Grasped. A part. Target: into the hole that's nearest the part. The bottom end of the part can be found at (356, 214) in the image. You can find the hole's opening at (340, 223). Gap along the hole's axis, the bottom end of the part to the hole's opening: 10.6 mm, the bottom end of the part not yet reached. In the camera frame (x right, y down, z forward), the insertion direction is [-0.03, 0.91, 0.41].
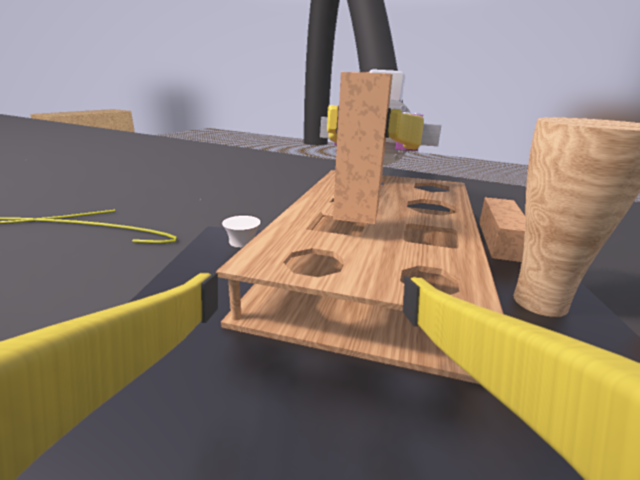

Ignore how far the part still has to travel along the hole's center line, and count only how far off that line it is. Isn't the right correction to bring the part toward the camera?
No
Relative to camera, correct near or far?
Far
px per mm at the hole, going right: 1.6
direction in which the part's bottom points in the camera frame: [-0.04, 0.92, 0.40]
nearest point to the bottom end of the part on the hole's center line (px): (341, 206)
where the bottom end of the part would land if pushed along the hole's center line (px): (355, 232)
